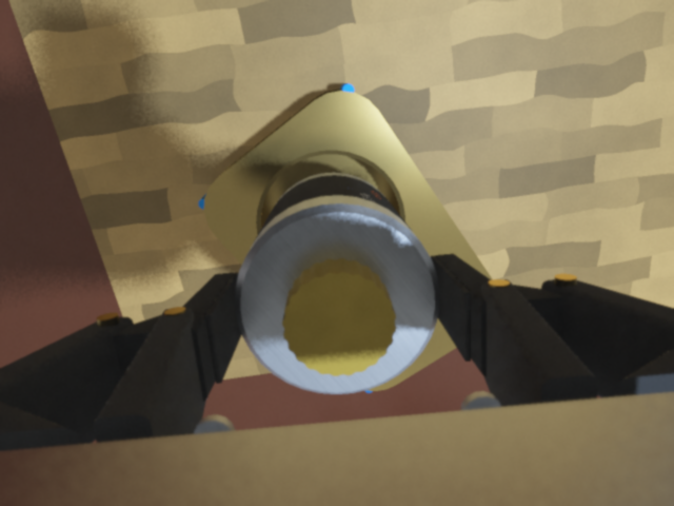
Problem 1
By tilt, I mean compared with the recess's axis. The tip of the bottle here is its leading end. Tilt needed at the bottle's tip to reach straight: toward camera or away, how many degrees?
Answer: Toward, 5°
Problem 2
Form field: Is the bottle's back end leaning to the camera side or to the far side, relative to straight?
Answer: The back end leans 5° to the camera side.
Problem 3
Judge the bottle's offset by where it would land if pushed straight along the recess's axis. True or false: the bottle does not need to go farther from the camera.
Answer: True
